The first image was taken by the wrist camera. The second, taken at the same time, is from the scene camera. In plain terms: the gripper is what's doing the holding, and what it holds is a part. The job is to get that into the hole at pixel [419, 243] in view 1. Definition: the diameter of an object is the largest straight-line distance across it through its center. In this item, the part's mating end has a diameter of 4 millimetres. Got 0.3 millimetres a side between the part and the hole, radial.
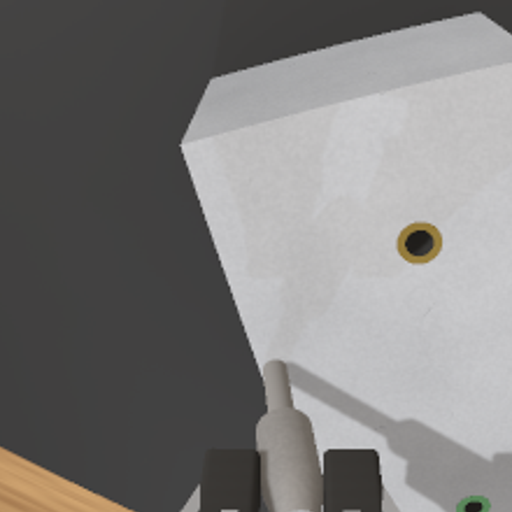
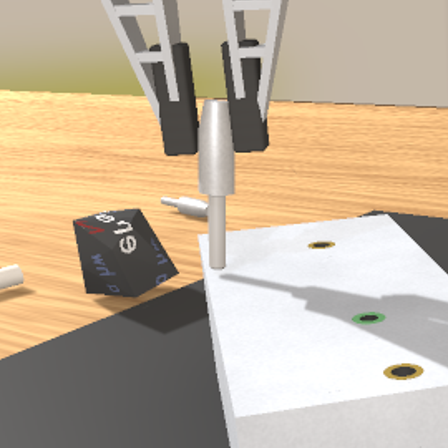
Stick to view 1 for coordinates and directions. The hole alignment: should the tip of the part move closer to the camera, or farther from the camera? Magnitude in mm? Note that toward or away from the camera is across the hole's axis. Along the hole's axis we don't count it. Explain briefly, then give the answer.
View 1: tip at (274, 368), hole at (419, 243)
View 2: tip at (217, 268), hole at (321, 245)
Let g be the gap along the axis, d the offset away from view 1's camera, and s the offset to the right in view 1
s ≈ -24.8 mm
In view 1 it looks 12.5 mm out along the axis: 0.45 g + 0.87 d + 0.2 s = 12.5
In view 2 it looks -3.6 mm out along the axis: 0.96 g - 0.27 d = -3.6
Solving: g = 1.7 mm, d = 19.2 mm
Answer: closer, 19.2 mm

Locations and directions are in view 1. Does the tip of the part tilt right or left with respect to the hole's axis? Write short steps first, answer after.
Tip at (274, 368)
30 mm back along its center line: (292, 483)
If it were straight, that would be at (268, 494)
The difference has a component of 25.4 px right
At about 7.5 px/mm, that's 25.4 / 7.5 = 3.4 mm
Its back end leans asin(3.4 / 30) = 7° that way, so its tip points left
Answer: left

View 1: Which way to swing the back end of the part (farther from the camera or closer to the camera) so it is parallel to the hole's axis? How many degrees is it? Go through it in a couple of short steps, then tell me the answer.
If it were straight, the part would be seen about 35° from end-on
It's seen about 31° from end-on
Its back end leans 35 - 31 = 4° closer to the camera, so its tip points farther from the camera
Answer: farther, 4 degrees
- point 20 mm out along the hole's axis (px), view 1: (439, 308)
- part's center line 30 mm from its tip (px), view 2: (216, 139)
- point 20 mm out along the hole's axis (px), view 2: (314, 168)
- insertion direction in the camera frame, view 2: [0.04, 0.92, 0.39]
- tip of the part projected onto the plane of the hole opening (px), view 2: (218, 274)
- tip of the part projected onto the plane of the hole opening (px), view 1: (275, 362)

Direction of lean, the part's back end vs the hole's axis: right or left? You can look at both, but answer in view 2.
right

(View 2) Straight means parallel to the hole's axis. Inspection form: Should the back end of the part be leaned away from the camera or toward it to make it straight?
The back end should be leaned 3° toward the camera.

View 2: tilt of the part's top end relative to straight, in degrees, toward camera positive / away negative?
-3°

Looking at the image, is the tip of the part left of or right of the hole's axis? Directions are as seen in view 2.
left

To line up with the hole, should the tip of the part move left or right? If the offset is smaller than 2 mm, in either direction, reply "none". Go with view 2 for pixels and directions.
right
